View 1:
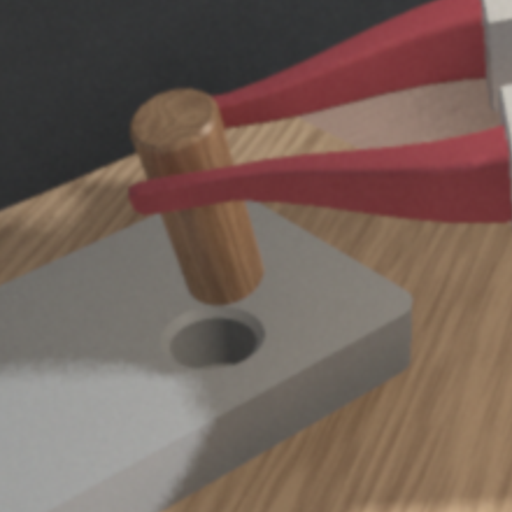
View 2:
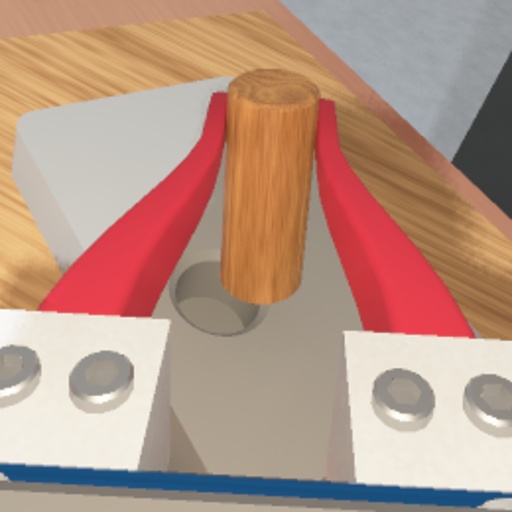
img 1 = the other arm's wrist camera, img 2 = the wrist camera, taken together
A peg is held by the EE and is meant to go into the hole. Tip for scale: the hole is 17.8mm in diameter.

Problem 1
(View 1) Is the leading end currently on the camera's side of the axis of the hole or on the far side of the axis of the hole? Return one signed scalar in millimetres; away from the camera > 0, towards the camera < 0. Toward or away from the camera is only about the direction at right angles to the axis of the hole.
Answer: 5.7
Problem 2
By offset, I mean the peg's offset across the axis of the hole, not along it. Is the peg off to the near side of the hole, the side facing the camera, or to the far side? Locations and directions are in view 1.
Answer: far
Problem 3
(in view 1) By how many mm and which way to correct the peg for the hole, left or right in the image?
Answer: 3.8 mm left
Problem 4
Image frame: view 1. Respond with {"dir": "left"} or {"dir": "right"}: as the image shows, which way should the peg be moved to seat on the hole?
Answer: {"dir": "left"}
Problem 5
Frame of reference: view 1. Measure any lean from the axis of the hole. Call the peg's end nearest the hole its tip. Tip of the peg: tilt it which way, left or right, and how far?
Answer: 9° to the left
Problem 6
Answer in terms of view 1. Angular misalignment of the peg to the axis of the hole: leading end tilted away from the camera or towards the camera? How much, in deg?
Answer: Away, 12 degrees
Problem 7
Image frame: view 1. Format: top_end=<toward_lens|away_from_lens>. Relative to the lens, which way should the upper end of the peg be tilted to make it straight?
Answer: top_end=away_from_lens
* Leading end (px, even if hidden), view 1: x=225, y=278
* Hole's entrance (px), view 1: x=212, y=336
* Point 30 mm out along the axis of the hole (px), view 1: x=198, y=207
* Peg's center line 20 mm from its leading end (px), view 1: x=202, y=206
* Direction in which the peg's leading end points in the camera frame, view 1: [0.23, 0.57, 0.79]
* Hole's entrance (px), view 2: x=220, y=289
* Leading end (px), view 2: x=260, y=277
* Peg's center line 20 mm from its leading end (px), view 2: x=266, y=190
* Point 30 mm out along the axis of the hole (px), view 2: x=259, y=183
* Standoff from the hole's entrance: 9.8 mm
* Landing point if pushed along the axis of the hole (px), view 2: x=247, y=309
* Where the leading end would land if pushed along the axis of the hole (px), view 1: x=229, y=318
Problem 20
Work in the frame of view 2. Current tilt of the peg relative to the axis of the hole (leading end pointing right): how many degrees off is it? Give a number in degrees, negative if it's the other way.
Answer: 14
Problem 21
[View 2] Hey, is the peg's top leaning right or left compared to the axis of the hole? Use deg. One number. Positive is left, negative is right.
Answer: 14
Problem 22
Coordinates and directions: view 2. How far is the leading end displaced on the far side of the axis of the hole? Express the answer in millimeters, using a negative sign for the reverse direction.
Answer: -2.0
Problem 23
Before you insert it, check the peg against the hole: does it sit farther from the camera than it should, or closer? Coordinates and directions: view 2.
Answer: Closer
